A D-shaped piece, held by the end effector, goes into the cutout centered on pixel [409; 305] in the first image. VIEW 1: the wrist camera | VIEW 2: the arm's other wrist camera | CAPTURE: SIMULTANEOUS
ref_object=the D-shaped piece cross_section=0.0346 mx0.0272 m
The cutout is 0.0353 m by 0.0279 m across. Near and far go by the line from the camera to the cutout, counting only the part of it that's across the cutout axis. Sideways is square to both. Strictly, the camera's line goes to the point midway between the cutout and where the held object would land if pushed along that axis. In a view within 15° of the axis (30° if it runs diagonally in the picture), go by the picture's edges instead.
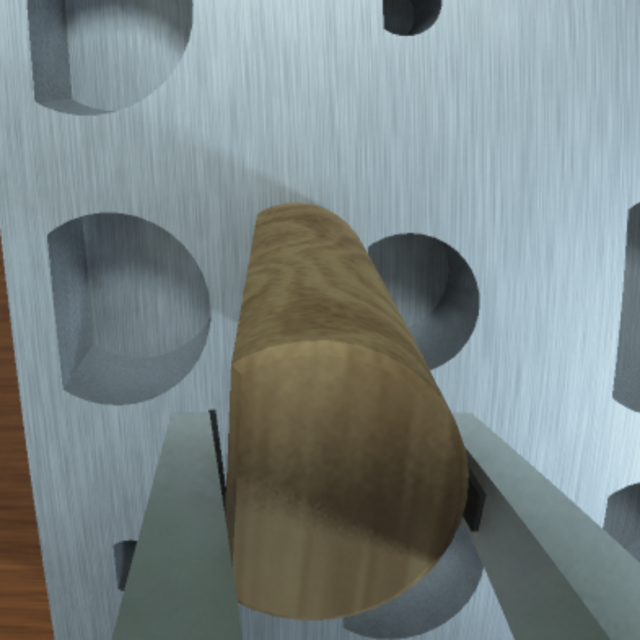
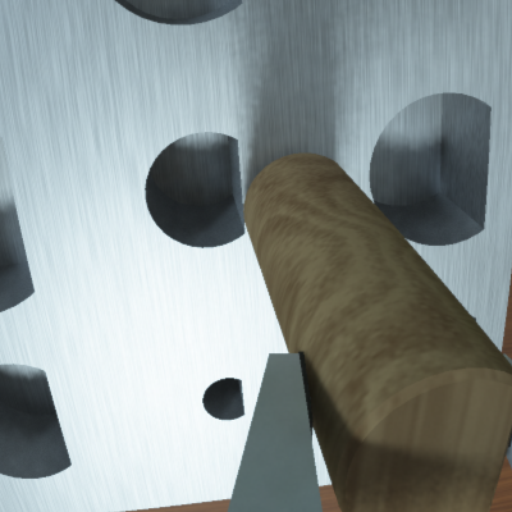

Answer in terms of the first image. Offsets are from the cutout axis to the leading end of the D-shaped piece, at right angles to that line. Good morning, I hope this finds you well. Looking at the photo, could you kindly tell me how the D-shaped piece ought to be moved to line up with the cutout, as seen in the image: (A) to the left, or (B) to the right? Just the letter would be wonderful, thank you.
B
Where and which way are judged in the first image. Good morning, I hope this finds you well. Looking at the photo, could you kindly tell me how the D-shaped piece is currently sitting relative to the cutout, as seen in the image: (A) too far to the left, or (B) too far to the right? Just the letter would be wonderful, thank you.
A
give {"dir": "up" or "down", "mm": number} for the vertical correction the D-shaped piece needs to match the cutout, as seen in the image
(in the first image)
{"dir": "down", "mm": 6.3}
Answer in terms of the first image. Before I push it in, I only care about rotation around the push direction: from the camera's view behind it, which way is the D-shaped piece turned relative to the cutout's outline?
Clockwise
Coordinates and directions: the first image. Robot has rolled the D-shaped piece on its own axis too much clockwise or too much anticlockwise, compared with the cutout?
clockwise
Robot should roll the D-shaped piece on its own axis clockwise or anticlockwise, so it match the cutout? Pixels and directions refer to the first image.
anticlockwise
